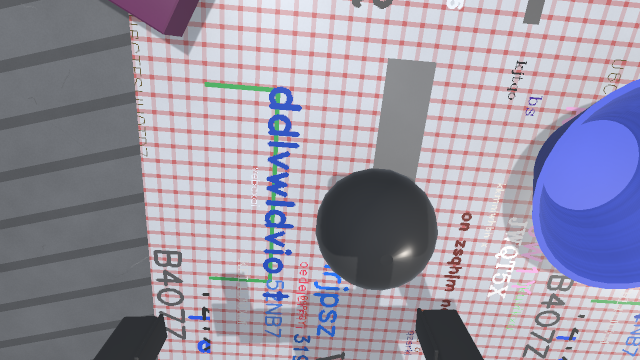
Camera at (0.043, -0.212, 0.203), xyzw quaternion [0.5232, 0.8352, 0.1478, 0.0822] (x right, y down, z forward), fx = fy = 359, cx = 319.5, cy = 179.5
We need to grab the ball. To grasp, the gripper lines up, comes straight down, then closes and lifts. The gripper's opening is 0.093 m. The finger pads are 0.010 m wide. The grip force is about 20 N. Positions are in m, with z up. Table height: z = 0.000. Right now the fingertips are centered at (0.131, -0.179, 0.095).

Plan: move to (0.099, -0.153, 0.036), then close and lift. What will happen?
It's held firmly, and lifts cleanly.

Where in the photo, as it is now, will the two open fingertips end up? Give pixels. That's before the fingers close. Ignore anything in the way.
(280, 214) and (460, 210)
